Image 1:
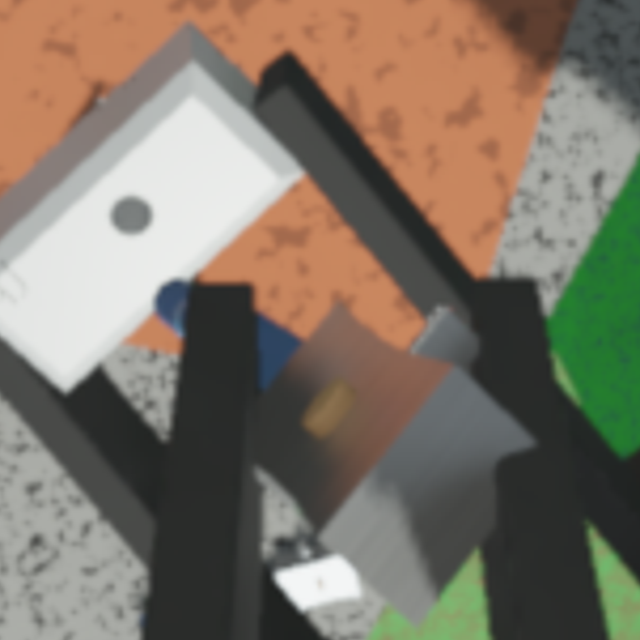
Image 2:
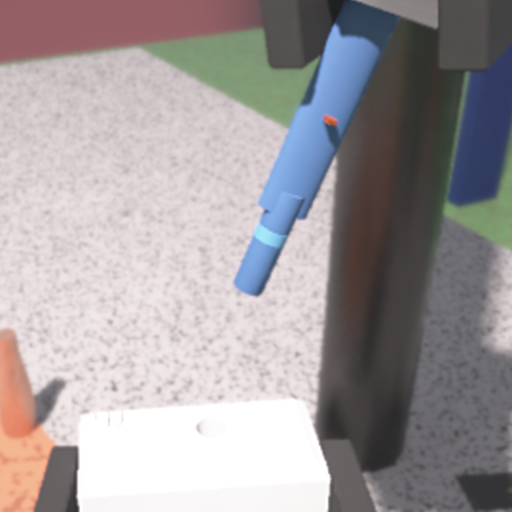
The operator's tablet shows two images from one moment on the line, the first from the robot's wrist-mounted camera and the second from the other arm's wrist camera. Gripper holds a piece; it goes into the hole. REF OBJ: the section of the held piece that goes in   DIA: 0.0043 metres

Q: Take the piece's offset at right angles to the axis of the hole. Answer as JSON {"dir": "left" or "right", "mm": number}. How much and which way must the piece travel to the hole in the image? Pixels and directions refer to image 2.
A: {"dir": "left", "mm": 5.1}

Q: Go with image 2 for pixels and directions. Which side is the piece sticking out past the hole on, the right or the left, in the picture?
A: right

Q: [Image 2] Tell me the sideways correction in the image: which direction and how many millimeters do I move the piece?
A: Left, 5.1 mm

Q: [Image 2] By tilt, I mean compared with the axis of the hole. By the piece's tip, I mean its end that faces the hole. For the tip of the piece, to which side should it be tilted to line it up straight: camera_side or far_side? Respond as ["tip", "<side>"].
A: ["tip", "far_side"]

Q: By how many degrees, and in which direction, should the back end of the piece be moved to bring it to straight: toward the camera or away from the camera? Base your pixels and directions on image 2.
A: 4°, toward the camera

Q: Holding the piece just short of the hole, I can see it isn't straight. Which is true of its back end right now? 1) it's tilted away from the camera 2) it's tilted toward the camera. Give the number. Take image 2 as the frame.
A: 1

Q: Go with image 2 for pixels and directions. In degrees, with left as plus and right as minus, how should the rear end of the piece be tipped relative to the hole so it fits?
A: +21°

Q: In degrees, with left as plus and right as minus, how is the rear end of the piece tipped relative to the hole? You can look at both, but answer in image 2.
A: -21°

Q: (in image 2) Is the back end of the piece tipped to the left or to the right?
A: right
